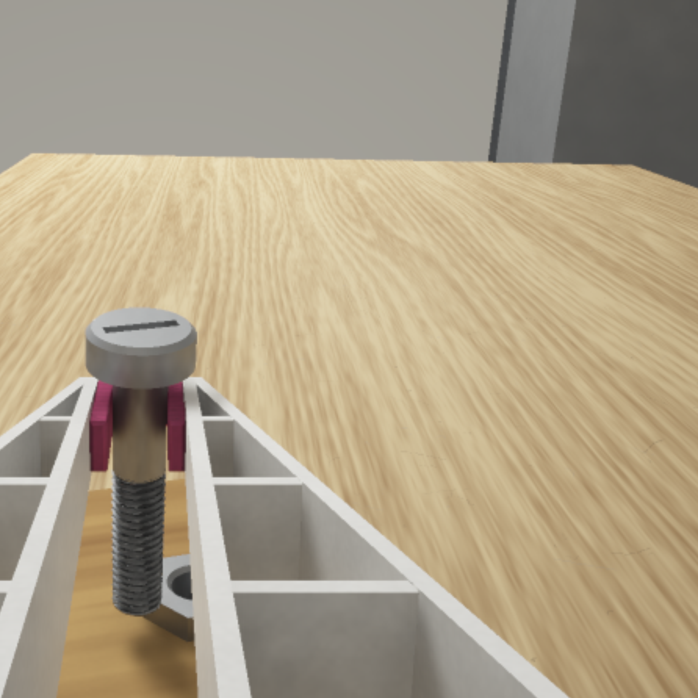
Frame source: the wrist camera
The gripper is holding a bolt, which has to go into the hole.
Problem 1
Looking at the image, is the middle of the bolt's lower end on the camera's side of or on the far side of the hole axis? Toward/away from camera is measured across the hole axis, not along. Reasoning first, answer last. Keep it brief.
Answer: Tip at (137, 600), hole at (200, 582)
Gap along the axis ≈ 0.5 mm
Pushed straight in, it lands at (137, 603)
Its miss has a component of 22.8 px towards the camera
Scale that way ≈ 3.49 px/mm
Offset = 22.8 / 3.49 = 6.5 mm
=> camera's side
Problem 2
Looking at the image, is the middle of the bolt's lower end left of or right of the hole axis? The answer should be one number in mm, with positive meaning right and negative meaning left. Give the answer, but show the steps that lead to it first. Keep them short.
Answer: Tip at (137, 600), hole at (200, 582)
Gap along the axis ≈ 0.5 mm
Pushed straight in, it lands at (137, 603)
Its miss has a component of 62.9 px left
Scale that way ≈ 6.25 px/mm
Offset = 62.9 / 6.25 = 10.1 mm
=> -10.1
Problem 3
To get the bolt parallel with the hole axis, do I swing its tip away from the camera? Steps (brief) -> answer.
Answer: If it were straight, the bolt would be seen about 57° from end-on
It's seen about 50° from end-on
Its top leans 57 - 50 = 7° towards the camera, so its tip points away from the camera
=> no
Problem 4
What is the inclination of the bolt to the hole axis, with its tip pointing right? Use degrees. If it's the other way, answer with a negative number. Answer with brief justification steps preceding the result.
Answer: Tip at (137, 600)
30 mm back along its center line: (139, 434)
If it were straight, that would be at (137, 424)
The difference has a component of 3.0 px right
At about 6.92 px/mm, that's 3.0 / 6.92 = 0.4 mm
Its top leans asin(0.4 / 30) = 1° that way, so its tip points left
=> -1
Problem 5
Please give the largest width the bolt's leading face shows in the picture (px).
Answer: 49 px
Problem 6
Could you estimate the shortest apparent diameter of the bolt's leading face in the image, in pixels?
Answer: 32 px
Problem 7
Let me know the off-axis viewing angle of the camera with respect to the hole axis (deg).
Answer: 58°
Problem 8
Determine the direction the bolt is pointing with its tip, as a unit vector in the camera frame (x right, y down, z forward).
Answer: [-0.02, 0.90, 0.44]
